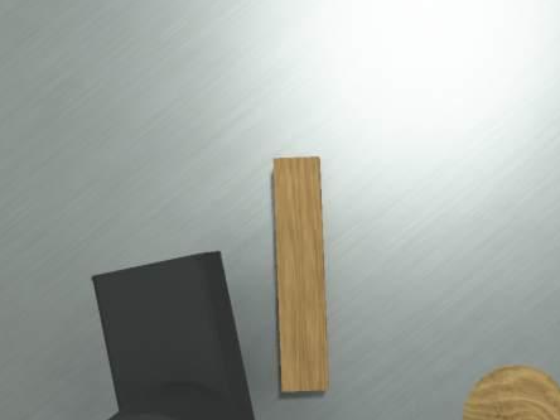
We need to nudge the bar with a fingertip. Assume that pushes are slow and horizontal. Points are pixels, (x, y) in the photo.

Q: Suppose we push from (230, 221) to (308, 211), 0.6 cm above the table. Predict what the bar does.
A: It slides, and turns clockwise by about 20° (seen from above).
